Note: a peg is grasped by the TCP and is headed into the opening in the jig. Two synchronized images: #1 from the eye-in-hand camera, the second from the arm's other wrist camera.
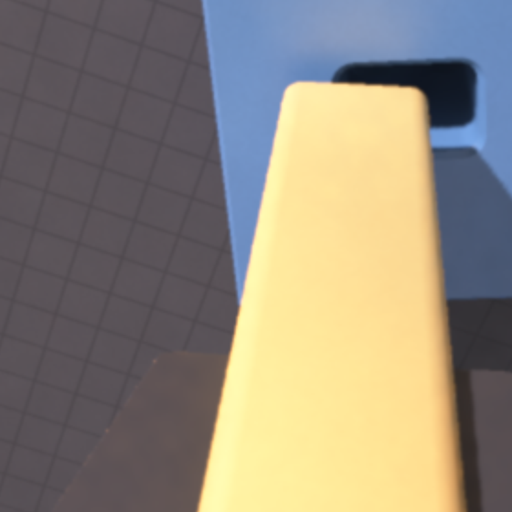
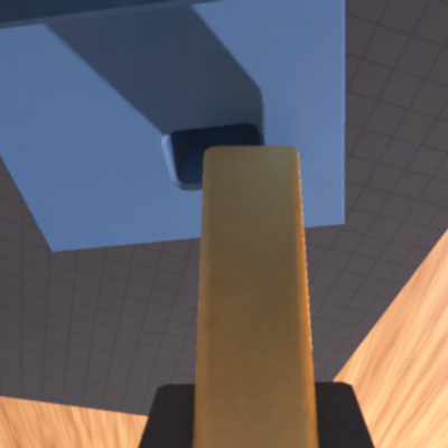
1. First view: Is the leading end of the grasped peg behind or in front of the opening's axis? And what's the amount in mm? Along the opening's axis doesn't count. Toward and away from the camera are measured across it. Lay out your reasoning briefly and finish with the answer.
The first view: tip at (354, 126), opening at (408, 111)
The second view: tip at (251, 169), opening at (215, 158)
Let g be the gap along the axis, d the offset away from the first view's camera, and s the offset to the right in the first view
s ≈ -7.7 mm
In the first view it looks 1.7 mm out along the axis: 0.42 g + 0.91 d + 0.05 s = 1.7
In the second view it looks 1.9 mm out along the axis: 0.63 g - 0.77 d + 0.11 s = 1.9
Solving: g = 4.6 mm, d = 0.2 mm
=> behind, 0.2 mm
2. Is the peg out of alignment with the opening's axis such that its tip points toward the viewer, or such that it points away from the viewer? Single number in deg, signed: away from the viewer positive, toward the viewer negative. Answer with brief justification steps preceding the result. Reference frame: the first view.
Tip at (354, 126)
50 mm back along its center line: (341, 354)
If it were straight, that would be at (341, 354)
The difference has a component of 0.0 px away from the viewer
At about 8.61 px/mm, that's 0.0 / 8.61 = 0.0 mm
Its rear end leans asin(0.0 / 50) = 0° that way
=> 0
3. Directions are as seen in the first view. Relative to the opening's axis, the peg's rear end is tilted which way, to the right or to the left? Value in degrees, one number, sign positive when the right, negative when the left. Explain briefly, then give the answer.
Tip at (354, 126)
50 mm back along its center line: (341, 354)
If it were straight, that would be at (341, 354)
The difference has a component of 0.0 px to the left
At about 10.47 px/mm, that's 0.0 / 10.47 = 0.0 mm
Its rear end leans asin(0.0 / 50) = 0° that way
=> 0
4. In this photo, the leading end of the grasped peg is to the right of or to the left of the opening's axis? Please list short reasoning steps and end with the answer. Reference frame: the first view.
Tip at (354, 126), opening at (408, 111)
Gap along the axis ≈ 4.6 mm
Pushed straight in, it lands at (355, 112)
Its miss has a component of 53.9 px to the left
Scale that way ≈ 7.03 px/mm
Offset = 53.9 / 7.03 = 7.7 mm
=> left
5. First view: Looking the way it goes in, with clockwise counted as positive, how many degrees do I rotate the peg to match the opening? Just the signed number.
-6
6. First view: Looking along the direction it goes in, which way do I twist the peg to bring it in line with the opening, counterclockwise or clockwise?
Twist it 6° counterclockwise.
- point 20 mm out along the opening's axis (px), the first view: (412, 179)
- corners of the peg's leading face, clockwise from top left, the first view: (293, 86), (419, 92), (413, 166), (291, 159)
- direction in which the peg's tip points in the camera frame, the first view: [0.04, -0.38, 0.92]
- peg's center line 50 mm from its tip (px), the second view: (254, 365)
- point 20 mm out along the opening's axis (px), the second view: (214, 225)
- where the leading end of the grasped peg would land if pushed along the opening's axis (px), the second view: (251, 155)
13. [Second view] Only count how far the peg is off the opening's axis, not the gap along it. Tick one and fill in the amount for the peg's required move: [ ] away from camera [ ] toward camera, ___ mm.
Away from camera, 1.0 mm
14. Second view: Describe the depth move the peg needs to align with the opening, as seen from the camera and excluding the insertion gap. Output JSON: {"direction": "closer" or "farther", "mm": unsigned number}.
{"direction": "farther", "mm": 1.0}
